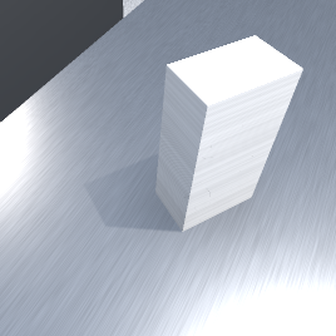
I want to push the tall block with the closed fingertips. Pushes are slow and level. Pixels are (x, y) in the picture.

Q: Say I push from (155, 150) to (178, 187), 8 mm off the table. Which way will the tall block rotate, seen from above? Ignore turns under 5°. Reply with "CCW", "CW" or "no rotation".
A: CCW
